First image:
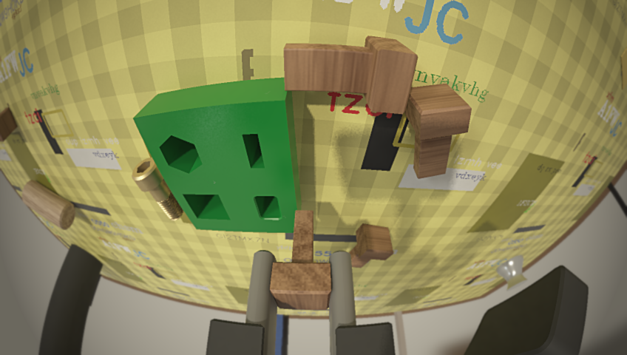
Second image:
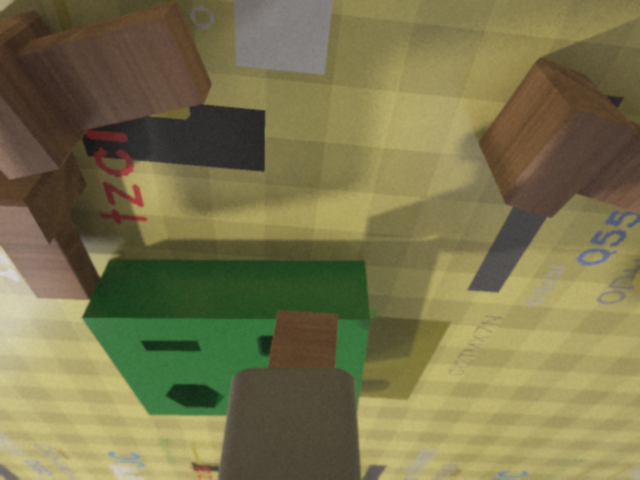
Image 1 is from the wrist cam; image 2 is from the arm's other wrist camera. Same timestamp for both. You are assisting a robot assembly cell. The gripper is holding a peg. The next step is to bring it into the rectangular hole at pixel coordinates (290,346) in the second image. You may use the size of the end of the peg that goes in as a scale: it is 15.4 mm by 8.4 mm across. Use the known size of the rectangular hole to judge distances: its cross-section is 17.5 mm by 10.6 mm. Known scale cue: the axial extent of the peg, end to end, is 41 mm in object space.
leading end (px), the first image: x=304, y=220
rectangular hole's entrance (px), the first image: x=268, y=208
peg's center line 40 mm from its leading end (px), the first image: x=301, y=299
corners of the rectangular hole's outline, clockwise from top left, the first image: x=254, y=196, x=276, y=196, x=281, y=219, x=261, y=218
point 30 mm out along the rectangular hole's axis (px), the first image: x=260, y=266
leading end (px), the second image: x=307, y=321
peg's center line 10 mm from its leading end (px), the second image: x=303, y=356
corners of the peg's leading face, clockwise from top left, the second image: x=277, y=309, x=338, y=314, x=337, y=332, x=279, y=328
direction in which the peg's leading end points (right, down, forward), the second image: [0.08, -0.72, 0.69]
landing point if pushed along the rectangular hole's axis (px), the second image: x=308, y=311
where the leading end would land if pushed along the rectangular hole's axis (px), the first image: x=305, y=215

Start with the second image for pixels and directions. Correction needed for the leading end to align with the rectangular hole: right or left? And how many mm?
left, 4.5 mm

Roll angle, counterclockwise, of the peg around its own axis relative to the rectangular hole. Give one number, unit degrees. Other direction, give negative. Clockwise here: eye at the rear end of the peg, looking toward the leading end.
-0.8

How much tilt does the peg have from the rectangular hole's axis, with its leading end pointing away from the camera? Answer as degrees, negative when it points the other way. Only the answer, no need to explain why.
-0.6

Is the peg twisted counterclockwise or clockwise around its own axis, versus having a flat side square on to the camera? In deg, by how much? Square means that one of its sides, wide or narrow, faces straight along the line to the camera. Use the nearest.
counterclockwise, 4.4°

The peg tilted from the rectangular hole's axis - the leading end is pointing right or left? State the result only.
right

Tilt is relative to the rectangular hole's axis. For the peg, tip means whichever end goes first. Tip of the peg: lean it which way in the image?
Left

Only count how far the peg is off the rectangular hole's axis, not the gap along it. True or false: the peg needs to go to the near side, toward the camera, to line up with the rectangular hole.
False

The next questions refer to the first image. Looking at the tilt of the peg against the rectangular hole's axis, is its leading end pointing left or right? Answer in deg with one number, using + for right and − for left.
1.0
